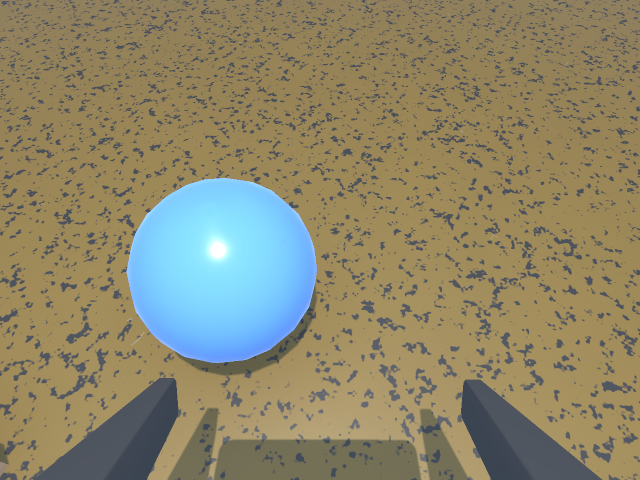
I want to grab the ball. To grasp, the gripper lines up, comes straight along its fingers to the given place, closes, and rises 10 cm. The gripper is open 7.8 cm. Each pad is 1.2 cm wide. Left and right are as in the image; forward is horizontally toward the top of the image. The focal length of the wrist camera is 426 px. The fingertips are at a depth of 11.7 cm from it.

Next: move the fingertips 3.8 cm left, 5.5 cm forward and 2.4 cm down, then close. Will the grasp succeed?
Yes

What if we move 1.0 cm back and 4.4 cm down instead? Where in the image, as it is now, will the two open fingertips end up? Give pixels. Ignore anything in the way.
(205, 466) and (433, 467)

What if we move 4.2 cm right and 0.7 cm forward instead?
(328, 369) and (602, 370)

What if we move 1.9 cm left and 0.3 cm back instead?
(104, 406) and (394, 408)

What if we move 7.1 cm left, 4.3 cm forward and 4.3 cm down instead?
(56, 322) and (243, 323)
